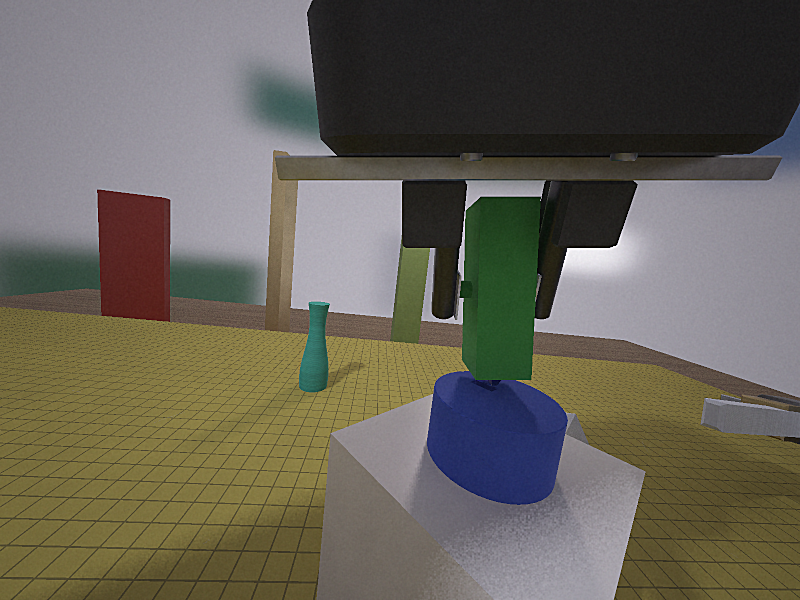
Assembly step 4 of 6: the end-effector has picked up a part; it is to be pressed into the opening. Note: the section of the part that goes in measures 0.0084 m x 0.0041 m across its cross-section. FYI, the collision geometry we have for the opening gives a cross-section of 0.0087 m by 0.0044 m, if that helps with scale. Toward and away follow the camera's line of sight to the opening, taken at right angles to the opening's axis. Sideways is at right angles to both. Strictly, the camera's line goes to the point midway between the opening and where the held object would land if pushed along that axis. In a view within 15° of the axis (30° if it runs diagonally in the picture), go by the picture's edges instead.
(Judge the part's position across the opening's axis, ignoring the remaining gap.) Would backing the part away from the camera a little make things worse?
Yes

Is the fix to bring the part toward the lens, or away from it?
Toward the lens, 3 mm.

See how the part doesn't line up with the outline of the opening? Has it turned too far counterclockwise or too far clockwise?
clockwise

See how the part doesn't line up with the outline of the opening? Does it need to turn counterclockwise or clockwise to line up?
counterclockwise

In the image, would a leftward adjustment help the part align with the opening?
Yes

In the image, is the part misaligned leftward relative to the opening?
No

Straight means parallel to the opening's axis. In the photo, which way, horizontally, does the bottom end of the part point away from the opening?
Right

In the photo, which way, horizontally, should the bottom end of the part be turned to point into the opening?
Left
